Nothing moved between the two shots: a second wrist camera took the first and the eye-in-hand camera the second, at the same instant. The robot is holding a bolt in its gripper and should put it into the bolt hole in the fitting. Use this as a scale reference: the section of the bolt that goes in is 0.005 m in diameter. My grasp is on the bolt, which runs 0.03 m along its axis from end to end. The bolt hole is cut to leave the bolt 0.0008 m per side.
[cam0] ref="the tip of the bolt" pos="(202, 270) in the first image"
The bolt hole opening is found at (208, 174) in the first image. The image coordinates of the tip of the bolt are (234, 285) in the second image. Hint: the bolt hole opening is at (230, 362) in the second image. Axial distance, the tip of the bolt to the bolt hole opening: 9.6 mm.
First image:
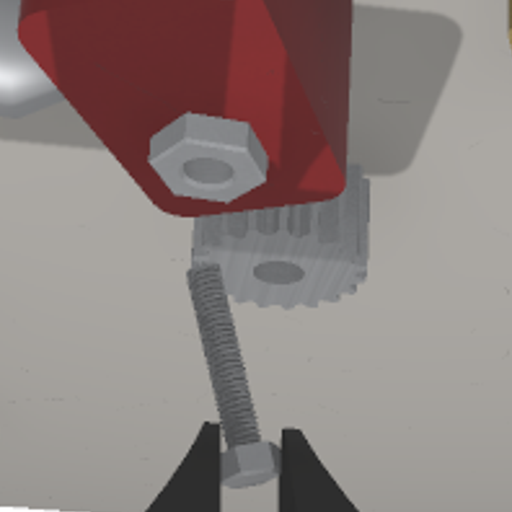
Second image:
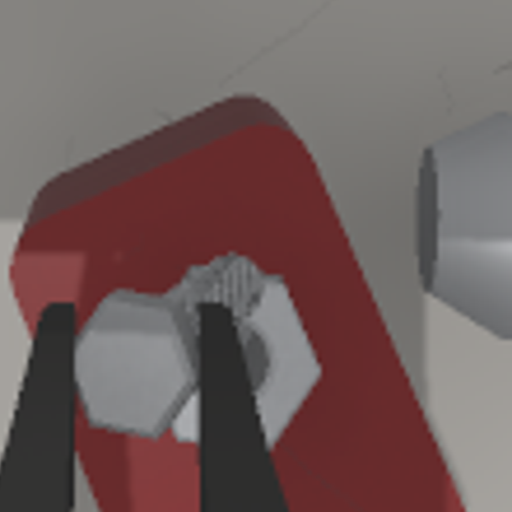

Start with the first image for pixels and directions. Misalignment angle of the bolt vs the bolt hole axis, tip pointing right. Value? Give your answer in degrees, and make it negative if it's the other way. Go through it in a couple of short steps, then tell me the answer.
Tip at (202, 270)
20 mm back along its center line: (235, 408)
If it were straight, that would be at (193, 411)
The difference has a component of 42.4 px right
At about 7.57 px/mm, that's 42.4 / 7.57 = 5.6 mm
Its tail end leans asin(5.6 / 20) = 16° that way, so its tip points left
=> -16
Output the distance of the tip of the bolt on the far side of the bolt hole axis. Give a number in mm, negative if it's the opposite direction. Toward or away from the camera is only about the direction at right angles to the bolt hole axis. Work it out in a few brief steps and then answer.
The first image: tip at (202, 270), bolt hole at (208, 174)
The second image: tip at (234, 285), bolt hole at (230, 362)
Let g be the gap along the axis, d the offset away from the first image's camera, and s the offset to the right in the first image
s ≈ 0.2 mm
In the first image it looks 12.3 mm out along the axis: 0.86 g + 0.51 d = 12.3
In the second image it looks -5.4 mm out along the axis: 0.22 g - 0.95 d - 0.22 s = -5.4
Solving: g = 9.6 mm, d = 7.9 mm
=> +7.9
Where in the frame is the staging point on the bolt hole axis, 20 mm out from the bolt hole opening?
(198, 319)
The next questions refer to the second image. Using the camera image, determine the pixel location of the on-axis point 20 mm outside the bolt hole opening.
(245, 427)
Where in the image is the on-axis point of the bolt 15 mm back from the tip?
(186, 323)
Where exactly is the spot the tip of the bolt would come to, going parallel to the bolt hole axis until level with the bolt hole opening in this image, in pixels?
(228, 264)
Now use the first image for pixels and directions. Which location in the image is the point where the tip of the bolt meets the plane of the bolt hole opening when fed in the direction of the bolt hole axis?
(207, 205)
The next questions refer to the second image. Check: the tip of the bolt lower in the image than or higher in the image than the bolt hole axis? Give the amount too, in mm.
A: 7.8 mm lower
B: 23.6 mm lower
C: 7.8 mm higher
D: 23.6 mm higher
C
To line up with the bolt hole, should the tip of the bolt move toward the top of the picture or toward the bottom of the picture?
down
